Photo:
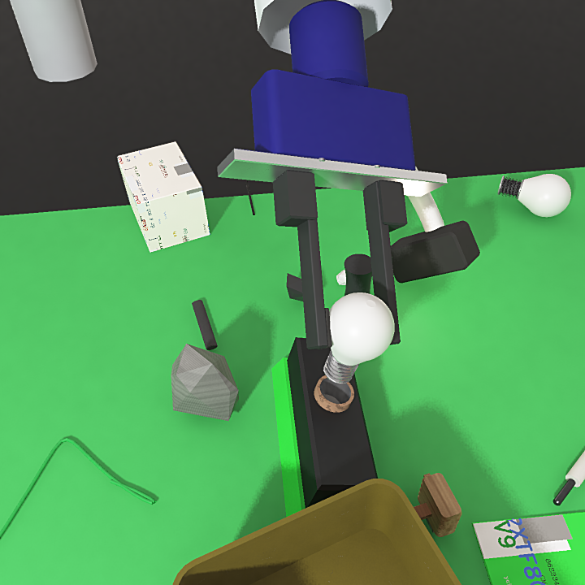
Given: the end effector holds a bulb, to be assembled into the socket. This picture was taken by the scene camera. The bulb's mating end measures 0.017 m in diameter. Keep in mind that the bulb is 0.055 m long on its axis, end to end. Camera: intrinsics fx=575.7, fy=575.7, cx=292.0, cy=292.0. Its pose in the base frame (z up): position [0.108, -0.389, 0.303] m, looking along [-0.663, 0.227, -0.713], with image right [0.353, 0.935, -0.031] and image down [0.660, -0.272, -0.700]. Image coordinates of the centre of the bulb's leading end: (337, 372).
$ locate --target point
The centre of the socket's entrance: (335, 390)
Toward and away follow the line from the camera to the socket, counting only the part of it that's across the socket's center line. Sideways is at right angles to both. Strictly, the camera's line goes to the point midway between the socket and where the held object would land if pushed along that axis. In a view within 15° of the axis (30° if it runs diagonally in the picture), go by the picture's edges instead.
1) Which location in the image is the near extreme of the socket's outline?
(330, 401)

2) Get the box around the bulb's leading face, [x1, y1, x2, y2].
[324, 361, 351, 383]

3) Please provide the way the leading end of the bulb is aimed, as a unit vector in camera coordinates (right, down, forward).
[-0.24, 0.70, 0.67]

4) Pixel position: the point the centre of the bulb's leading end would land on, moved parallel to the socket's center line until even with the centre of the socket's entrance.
(332, 383)

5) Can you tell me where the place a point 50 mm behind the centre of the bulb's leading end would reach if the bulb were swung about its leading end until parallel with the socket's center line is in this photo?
(367, 310)

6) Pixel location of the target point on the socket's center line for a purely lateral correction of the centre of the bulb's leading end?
(341, 378)

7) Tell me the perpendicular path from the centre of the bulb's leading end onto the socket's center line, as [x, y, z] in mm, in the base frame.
[4.4, 0.2, -0.4]

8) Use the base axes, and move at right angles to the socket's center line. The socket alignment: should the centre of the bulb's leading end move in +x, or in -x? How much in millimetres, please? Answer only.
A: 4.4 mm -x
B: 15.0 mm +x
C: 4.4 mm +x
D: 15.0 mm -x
C

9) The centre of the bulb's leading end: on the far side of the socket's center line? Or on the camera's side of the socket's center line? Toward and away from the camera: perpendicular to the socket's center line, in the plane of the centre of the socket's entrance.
far side

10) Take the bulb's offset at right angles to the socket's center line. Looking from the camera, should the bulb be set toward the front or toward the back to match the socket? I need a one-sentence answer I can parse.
It should be set toward the front.

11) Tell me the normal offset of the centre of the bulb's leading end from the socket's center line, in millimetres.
4.4 mm
